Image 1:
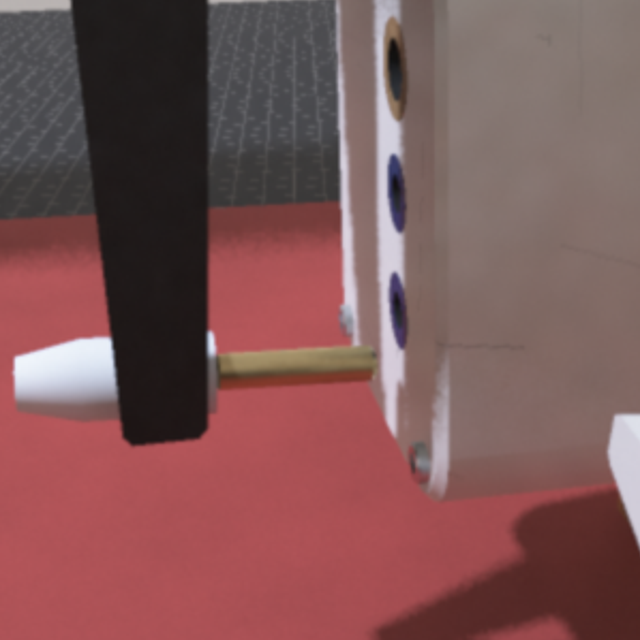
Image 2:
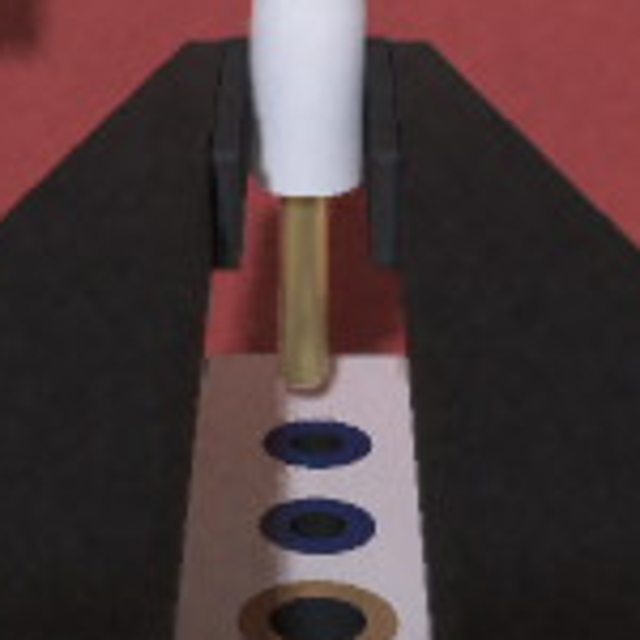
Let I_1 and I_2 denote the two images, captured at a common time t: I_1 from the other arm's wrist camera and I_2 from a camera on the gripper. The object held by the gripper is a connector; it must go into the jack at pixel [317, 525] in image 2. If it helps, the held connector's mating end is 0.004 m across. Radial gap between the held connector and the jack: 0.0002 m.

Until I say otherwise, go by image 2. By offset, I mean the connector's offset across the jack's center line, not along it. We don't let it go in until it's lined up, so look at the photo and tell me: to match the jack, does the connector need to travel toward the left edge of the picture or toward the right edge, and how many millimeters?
Toward the right edge, 1.5 mm
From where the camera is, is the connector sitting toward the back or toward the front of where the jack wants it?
back
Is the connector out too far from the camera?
Yes
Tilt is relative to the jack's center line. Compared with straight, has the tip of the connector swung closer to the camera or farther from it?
farther
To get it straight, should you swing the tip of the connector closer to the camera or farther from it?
closer
